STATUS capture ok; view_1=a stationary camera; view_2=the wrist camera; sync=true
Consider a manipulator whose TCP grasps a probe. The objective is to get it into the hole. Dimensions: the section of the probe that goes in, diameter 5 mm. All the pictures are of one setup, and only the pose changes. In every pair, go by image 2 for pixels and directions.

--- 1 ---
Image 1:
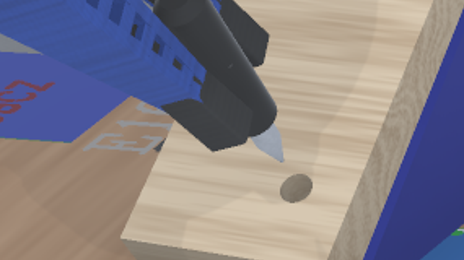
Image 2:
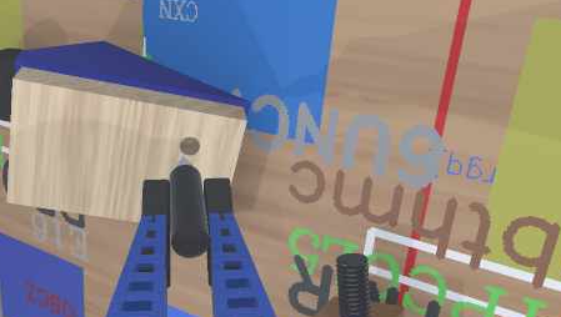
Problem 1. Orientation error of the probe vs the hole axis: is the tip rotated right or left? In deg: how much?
2° left

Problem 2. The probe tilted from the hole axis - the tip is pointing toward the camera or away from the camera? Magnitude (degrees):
0°

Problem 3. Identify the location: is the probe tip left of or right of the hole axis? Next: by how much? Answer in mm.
2.1 mm left

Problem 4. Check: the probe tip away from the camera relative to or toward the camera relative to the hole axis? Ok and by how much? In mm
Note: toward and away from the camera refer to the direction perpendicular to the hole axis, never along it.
0.9 mm away

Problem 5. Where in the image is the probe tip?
(183, 157)

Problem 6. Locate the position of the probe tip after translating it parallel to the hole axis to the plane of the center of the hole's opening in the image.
(183, 149)

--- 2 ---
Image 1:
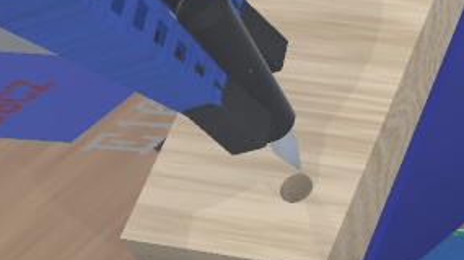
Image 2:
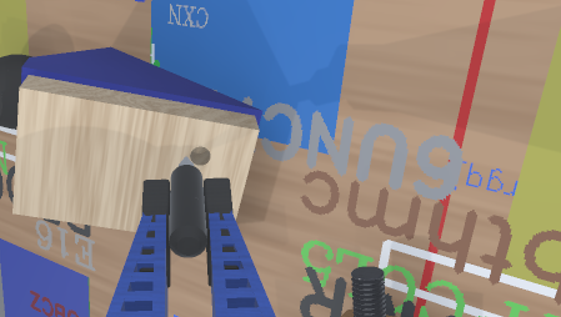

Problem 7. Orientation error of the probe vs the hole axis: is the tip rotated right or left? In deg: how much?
0°

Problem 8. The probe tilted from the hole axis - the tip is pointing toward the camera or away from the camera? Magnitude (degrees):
0°

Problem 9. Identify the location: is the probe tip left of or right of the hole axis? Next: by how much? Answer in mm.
4.5 mm left

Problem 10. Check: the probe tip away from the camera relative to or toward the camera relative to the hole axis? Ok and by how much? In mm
0.1 mm away

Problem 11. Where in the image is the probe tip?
(186, 157)

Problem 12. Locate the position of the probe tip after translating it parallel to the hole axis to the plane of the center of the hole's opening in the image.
(186, 157)

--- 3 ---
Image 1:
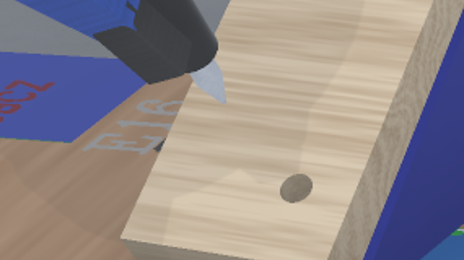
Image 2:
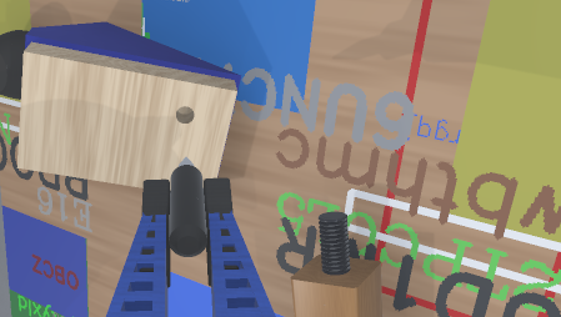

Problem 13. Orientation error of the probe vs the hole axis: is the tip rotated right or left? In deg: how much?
0°

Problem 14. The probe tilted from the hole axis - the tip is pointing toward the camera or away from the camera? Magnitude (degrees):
0°

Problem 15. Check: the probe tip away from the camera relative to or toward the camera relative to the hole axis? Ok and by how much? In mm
3.6 mm away

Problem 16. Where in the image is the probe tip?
(186, 157)

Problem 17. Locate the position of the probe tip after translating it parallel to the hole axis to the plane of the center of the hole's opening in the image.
(185, 124)

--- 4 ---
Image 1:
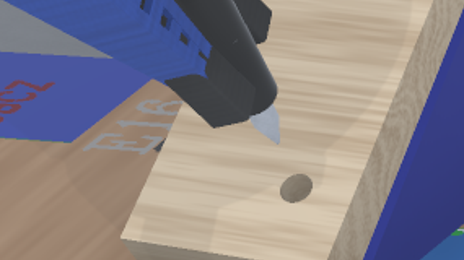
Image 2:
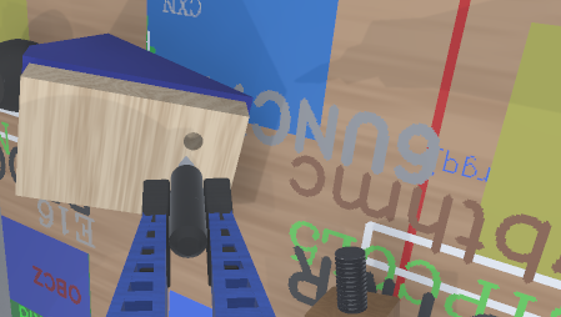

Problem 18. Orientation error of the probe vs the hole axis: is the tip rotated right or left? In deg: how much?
0°

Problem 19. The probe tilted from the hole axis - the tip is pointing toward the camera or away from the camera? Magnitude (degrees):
3° away

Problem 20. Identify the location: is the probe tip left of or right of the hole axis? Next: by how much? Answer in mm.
2.5 mm left

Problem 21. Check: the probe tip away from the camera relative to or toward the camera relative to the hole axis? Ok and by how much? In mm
0.2 mm toward

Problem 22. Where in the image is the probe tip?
(186, 157)

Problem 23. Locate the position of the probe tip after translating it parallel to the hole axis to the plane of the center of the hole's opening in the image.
(185, 141)

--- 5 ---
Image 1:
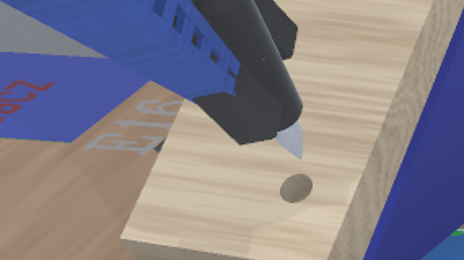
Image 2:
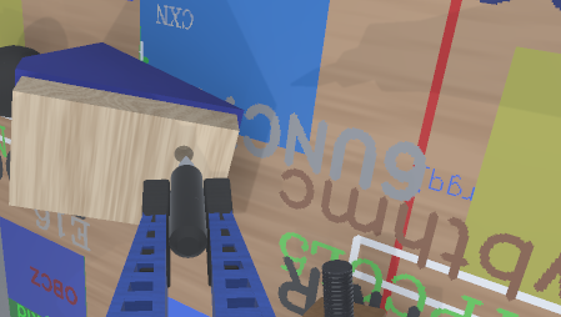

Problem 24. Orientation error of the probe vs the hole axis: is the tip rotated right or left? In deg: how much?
1° left

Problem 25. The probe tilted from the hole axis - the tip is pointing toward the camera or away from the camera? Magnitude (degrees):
4° away

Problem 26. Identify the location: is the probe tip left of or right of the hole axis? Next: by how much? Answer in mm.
0.7 mm right

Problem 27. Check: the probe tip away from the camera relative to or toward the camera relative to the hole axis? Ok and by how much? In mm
5.1 mm toward

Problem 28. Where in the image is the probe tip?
(186, 157)

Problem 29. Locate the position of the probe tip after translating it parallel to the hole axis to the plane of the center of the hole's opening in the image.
(186, 140)
